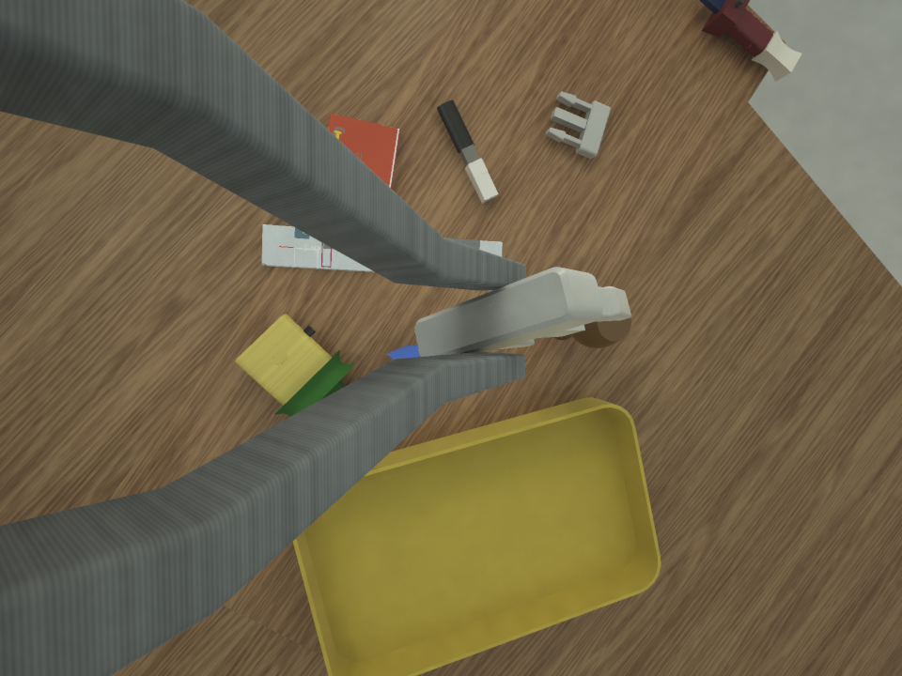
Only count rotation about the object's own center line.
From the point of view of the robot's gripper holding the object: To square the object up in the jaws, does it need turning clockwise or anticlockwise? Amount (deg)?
16° clockwise
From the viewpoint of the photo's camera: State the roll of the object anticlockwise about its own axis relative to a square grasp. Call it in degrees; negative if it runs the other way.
16
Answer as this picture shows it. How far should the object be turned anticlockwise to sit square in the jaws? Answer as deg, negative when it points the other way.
-16
